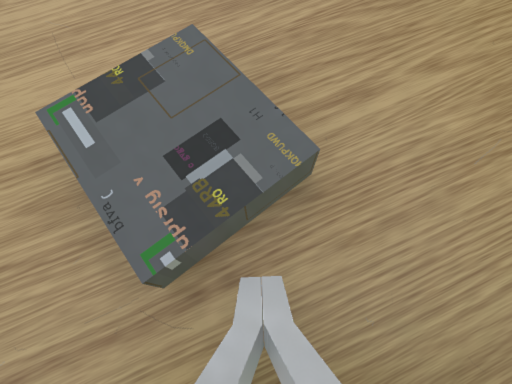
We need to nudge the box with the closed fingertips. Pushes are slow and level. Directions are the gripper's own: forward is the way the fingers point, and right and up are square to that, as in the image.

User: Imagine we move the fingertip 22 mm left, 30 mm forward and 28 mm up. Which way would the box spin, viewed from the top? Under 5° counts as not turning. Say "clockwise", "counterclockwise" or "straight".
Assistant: straight
